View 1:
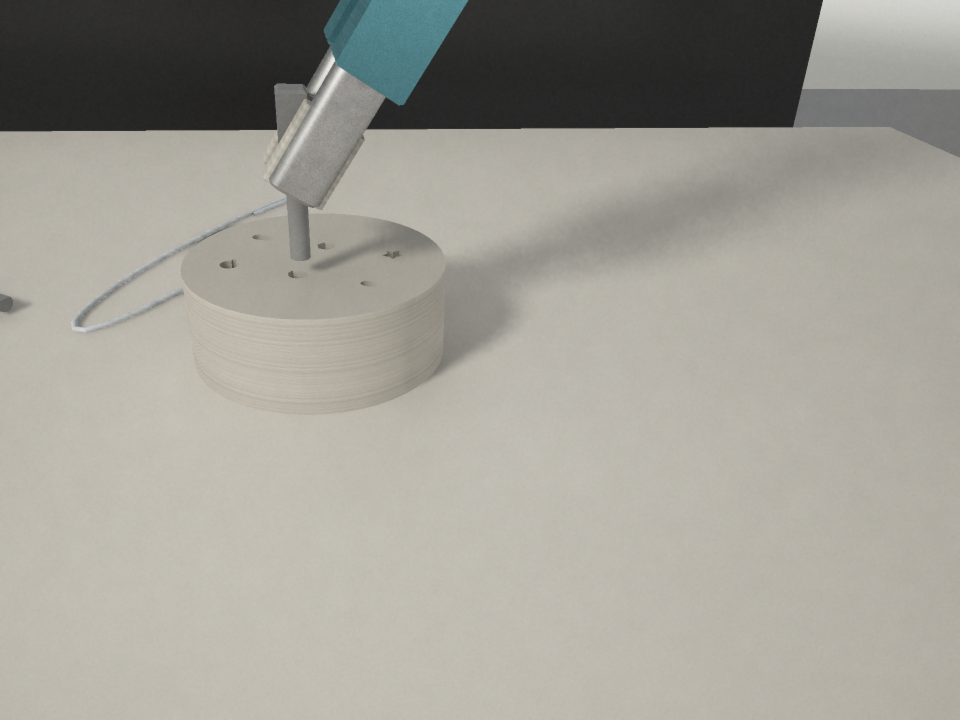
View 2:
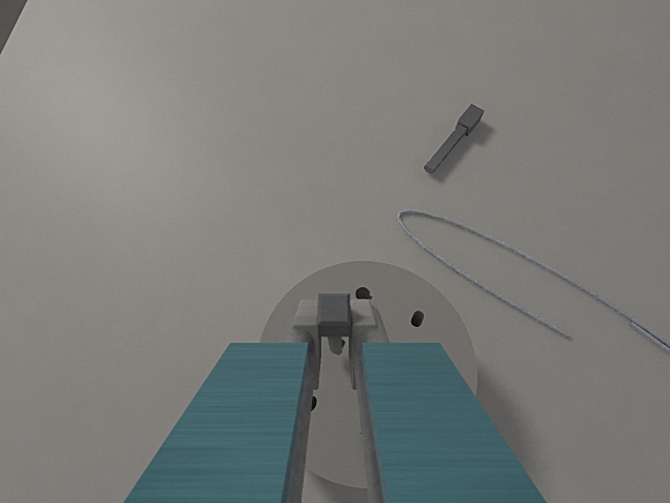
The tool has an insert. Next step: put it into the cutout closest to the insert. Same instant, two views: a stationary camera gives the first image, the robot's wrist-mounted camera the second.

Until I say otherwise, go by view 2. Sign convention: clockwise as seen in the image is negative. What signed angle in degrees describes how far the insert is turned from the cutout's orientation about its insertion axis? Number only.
25
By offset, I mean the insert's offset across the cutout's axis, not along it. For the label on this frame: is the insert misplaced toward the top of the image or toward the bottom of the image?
Bottom
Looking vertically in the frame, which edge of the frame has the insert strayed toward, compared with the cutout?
The bottom edge
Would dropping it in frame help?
No
